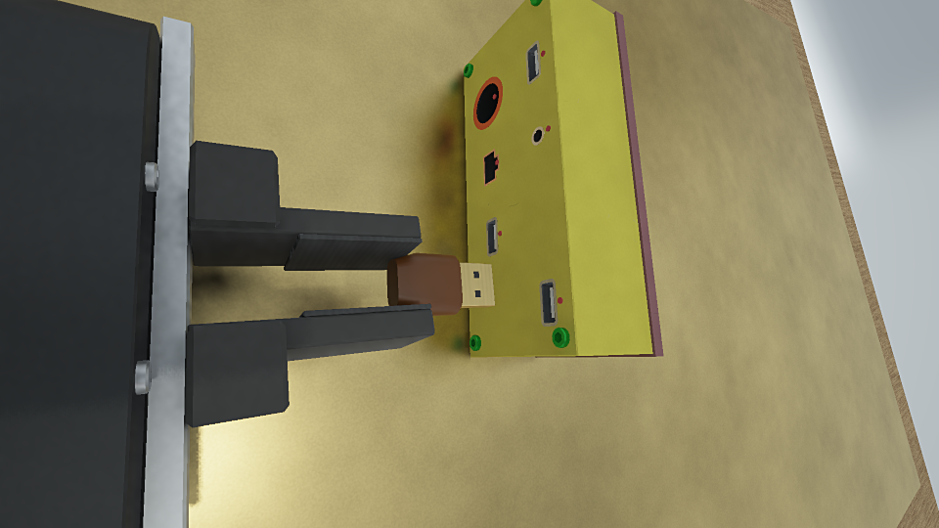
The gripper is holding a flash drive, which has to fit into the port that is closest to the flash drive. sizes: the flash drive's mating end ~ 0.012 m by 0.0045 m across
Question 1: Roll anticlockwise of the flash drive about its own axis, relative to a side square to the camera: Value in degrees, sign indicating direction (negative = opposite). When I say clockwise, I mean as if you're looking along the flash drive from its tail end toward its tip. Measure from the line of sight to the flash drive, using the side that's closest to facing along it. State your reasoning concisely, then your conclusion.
Across its tip, its midline runs from (487, 265) to (491, 306)
Square to the camera, that would run from (489, 265) to (489, 306)
So it's rolled about 10° anticlockwise
Answer: 10
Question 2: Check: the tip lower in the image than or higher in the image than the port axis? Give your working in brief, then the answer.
Tip at (489, 285), port at (548, 302)
Gap along the axis ≈ 23.5 mm
Pushed straight in, it lands at (549, 290)
Its miss has a component of 11.9 px toward the top of the picture
Scale that way ≈ 3.16 px/mm
Offset = 11.9 / 3.16 = 3.8 mm
Answer: Higher
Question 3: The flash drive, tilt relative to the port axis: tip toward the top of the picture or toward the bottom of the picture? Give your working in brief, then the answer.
Tip at (489, 285)
20 mm back along its center line: (426, 284)
If it were straight, that would be at (426, 280)
The difference has a component of 3.9 px toward the bottom of the picture
At about 3.83 px/mm, that's 3.9 / 3.83 = 1.0 mm
Its tail end leans asin(1.0 / 20) = 3° that way, so its tip points toward the top of the picture
Answer: Up
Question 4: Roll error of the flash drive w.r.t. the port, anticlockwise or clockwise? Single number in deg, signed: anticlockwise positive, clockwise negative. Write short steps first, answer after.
Across its tip, its midline runs from (487, 265) to (491, 306)
Matched to the port, that would run from (487, 265) to (490, 306)
So it's rolled about 1° anticlockwise
Answer: 1
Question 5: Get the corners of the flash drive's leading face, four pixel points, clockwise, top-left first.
(483, 267), (492, 263), (495, 305), (486, 307)
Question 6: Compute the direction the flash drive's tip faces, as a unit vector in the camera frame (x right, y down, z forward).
[0.84, 0.04, 0.54]
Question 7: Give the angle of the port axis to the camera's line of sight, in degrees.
47
